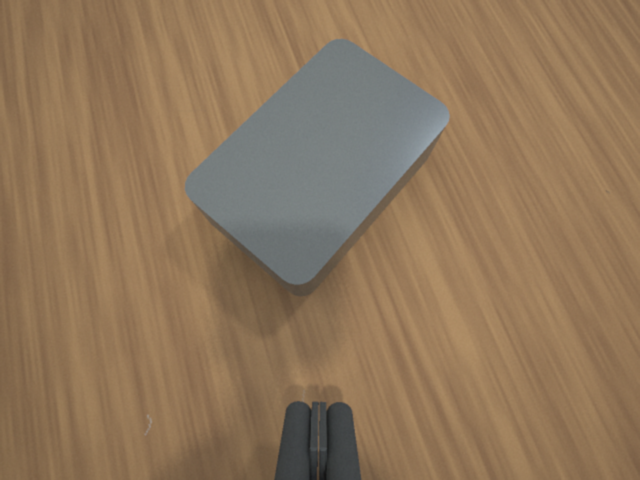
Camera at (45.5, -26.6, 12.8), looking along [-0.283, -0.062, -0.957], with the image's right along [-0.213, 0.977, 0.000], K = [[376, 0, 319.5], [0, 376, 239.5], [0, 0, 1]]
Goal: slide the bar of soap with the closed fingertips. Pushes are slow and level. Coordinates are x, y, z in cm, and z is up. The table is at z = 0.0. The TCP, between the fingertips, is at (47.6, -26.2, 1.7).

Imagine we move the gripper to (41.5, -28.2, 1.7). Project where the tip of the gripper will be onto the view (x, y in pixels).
(297, 213)

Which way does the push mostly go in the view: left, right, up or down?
up

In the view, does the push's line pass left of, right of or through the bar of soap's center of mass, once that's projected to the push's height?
Left of it

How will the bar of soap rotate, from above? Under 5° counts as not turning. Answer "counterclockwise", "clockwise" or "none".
clockwise

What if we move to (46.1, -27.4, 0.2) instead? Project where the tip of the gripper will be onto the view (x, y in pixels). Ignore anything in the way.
(293, 368)
